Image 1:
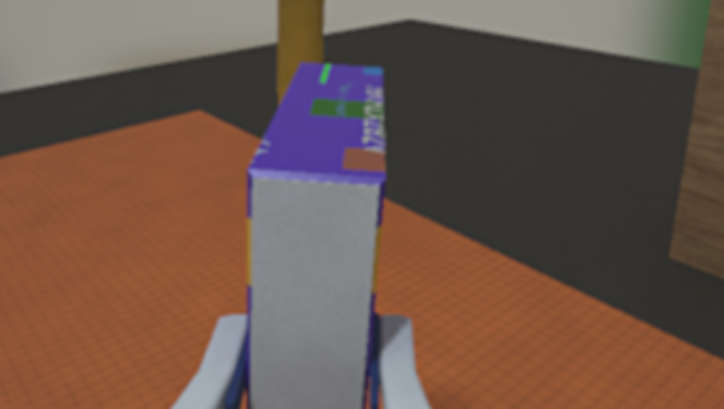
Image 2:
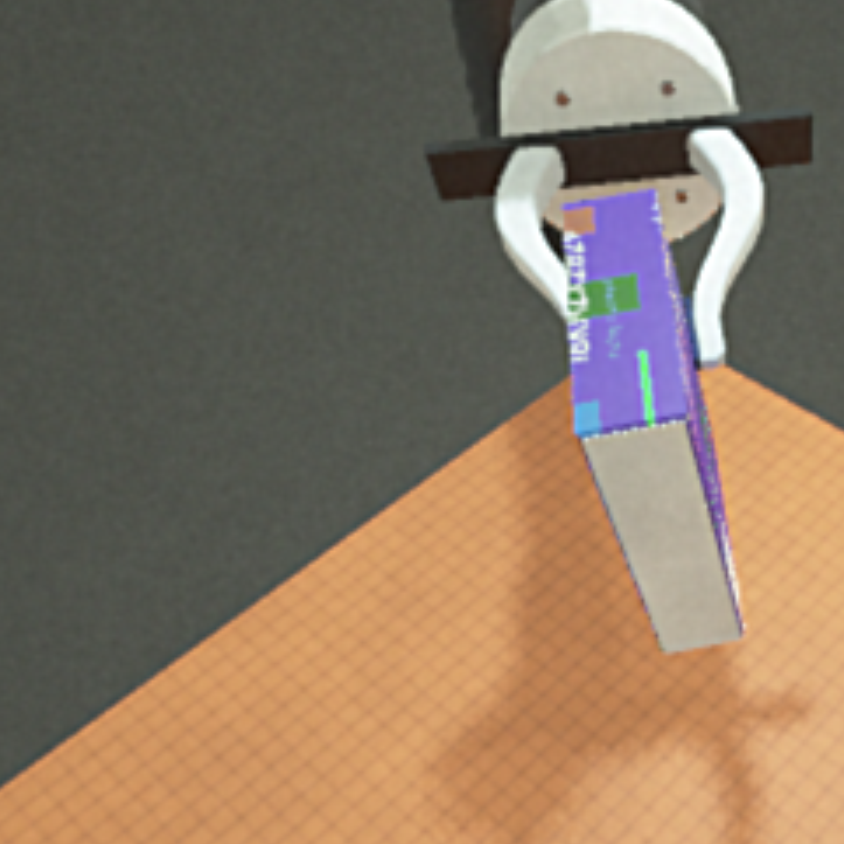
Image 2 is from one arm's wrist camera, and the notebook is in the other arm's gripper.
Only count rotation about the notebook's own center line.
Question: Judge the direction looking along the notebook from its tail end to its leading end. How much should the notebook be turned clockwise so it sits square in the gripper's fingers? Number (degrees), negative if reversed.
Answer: -4

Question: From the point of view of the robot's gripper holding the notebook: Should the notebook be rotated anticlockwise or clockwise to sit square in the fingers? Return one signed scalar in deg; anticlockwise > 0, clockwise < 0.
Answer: 4
